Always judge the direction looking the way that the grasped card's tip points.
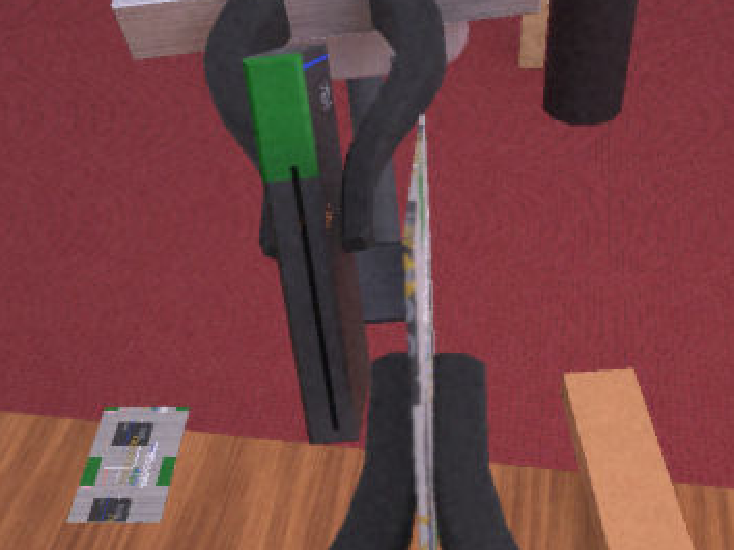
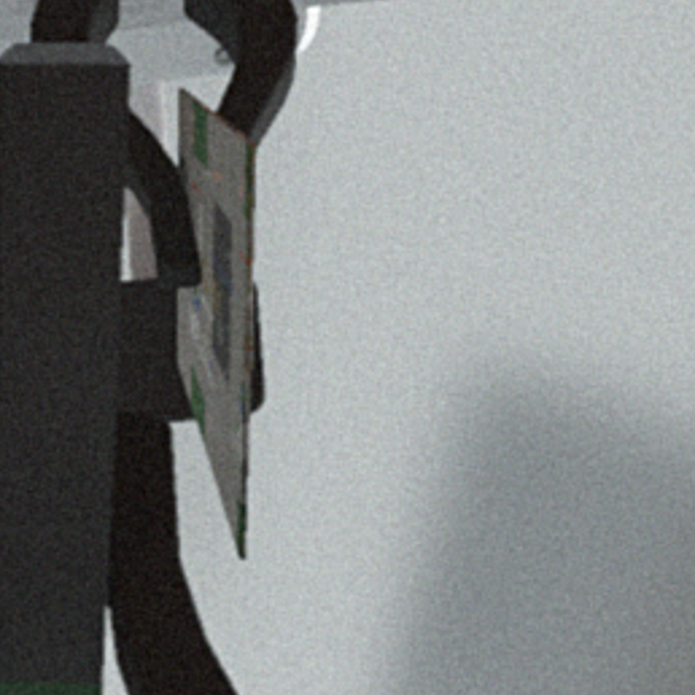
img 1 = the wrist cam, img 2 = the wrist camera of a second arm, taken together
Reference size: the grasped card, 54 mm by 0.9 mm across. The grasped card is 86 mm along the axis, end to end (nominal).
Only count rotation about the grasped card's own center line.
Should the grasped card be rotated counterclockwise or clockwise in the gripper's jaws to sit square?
clockwise
